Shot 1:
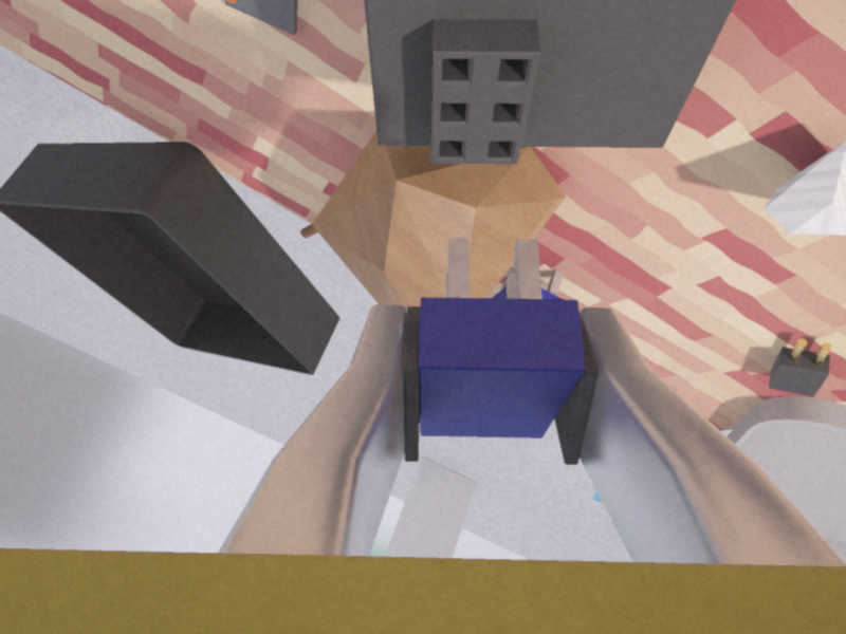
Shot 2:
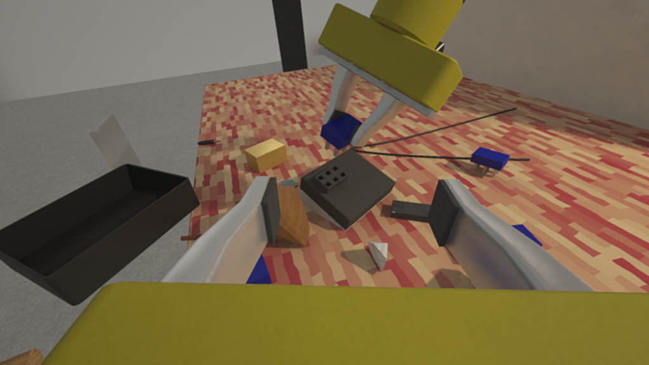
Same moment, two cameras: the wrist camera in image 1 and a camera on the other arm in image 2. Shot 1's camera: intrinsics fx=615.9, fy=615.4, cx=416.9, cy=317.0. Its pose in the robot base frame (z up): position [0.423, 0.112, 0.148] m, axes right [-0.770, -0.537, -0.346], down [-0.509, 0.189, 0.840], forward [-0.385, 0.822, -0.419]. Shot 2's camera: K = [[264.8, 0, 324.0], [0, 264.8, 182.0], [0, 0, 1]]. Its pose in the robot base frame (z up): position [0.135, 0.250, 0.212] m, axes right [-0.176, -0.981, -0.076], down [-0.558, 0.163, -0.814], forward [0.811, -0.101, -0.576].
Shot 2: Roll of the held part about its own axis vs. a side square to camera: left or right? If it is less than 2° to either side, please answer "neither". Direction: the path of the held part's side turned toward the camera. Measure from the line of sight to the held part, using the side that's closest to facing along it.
Left
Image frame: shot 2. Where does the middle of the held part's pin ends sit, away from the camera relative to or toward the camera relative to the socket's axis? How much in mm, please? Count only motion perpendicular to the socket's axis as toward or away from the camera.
0 mm
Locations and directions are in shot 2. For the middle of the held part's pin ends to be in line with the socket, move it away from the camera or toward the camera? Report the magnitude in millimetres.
0 mm
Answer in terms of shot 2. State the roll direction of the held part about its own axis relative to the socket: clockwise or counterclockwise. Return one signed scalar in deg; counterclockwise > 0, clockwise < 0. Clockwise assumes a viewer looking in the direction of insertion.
0
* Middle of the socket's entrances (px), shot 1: [479, 114]
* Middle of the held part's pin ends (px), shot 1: [485, 277]
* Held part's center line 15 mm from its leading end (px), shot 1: [488, 347]
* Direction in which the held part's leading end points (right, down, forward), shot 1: [0.02, -0.89, 0.45]
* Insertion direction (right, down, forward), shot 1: [0.02, -0.89, 0.45]
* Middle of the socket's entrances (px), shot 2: [331, 175]
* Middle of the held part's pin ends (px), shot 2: [339, 147]
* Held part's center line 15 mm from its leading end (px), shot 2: [342, 135]
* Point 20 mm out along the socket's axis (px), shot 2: [334, 163]
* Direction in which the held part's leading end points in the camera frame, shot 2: [-0.16, 0.65, 0.74]
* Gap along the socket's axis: 43 mm
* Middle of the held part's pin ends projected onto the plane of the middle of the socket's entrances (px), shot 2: [331, 175]
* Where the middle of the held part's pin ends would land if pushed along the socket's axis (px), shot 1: [480, 115]
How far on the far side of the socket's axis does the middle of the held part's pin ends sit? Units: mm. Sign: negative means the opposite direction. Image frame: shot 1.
0
